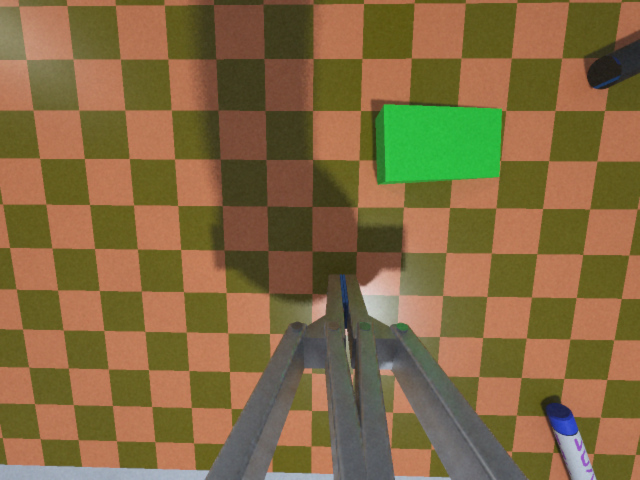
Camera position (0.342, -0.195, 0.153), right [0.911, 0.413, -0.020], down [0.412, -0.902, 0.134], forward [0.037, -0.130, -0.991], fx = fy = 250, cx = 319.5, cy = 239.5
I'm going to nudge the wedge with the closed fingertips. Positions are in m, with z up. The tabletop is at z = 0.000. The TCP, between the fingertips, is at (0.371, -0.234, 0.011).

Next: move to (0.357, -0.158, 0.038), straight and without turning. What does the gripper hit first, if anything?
Nothing

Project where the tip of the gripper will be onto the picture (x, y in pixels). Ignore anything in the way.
(389, 143)
